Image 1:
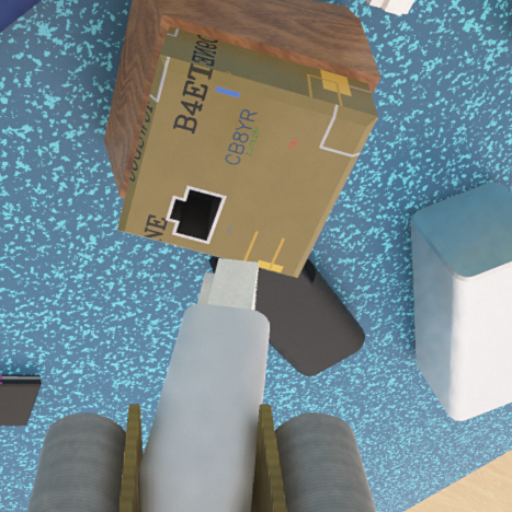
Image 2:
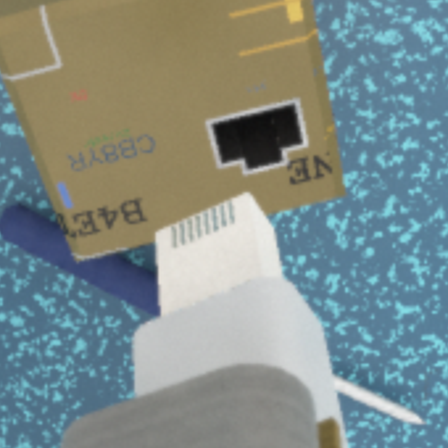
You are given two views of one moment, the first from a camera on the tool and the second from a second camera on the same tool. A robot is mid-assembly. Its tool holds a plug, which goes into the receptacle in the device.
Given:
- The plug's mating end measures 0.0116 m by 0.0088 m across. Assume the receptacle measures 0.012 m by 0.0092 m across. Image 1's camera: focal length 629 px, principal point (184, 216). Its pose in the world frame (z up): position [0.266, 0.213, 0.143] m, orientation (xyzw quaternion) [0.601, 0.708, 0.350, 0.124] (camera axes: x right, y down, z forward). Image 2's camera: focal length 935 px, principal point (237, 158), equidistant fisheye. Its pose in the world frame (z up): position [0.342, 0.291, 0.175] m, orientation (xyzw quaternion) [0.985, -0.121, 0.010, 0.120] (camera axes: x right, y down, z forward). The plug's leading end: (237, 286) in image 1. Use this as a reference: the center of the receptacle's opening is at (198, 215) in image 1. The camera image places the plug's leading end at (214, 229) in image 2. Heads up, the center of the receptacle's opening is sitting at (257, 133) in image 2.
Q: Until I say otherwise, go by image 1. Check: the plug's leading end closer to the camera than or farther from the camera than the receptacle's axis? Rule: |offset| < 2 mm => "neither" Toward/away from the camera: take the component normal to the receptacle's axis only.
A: closer
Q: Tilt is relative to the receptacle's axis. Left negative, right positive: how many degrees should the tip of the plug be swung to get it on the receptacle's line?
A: -5°
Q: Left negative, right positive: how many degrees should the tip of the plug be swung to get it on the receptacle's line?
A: -5°
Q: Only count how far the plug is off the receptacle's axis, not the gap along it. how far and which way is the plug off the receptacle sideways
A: 8.6 mm right
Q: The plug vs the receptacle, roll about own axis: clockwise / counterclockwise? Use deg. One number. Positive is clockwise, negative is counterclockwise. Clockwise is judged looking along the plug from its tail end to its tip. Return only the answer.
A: -15
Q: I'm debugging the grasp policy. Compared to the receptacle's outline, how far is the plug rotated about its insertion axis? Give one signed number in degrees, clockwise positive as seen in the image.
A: -15°
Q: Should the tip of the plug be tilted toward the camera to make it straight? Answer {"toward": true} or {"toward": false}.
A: {"toward": true}
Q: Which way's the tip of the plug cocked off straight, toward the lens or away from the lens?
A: Away
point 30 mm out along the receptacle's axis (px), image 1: (183, 317)
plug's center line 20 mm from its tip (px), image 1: (220, 372)
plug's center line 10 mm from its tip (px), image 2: (223, 295)
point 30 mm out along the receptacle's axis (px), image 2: (296, 272)
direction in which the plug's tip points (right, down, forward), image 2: [-0.11, -0.64, 0.76]
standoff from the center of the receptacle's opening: 27.6 mm
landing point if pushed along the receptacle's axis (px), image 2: (192, 104)
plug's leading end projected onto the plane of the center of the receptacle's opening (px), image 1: (242, 195)
